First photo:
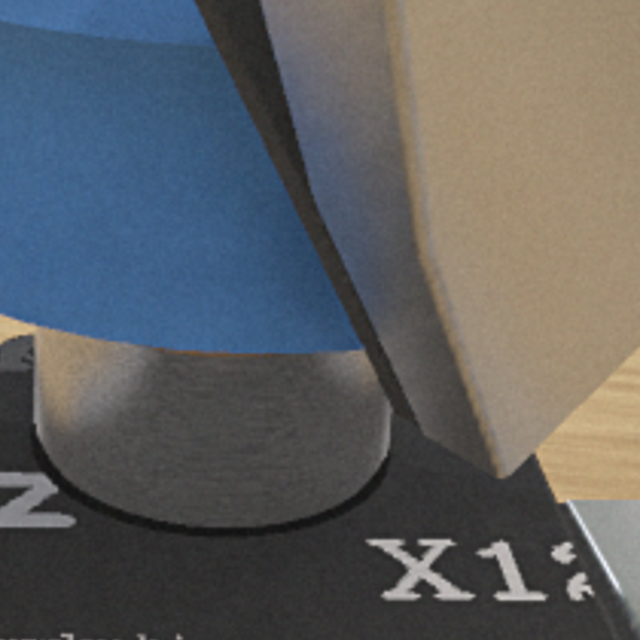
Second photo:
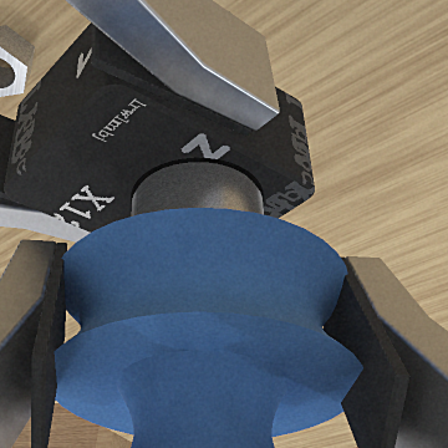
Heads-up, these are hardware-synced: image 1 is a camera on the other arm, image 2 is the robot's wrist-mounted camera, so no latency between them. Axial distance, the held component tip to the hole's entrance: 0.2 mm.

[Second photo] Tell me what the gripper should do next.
It's lined up and straight, so slide it straight in.
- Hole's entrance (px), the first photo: x=209, y=439
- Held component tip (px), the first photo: x=210, y=436
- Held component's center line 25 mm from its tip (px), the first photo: x=226, y=127
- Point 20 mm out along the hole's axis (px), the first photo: x=220, y=196
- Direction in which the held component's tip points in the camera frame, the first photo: [0.00, 0.91, 0.42]
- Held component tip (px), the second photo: x=196, y=200
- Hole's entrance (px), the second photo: x=196, y=199
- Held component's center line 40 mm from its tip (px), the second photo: x=201, y=389
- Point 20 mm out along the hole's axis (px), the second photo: x=199, y=285
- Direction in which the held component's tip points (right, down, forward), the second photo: [0.05, -0.77, 0.64]
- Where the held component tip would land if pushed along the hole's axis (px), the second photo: x=196, y=199
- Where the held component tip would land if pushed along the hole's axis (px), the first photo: x=210, y=439
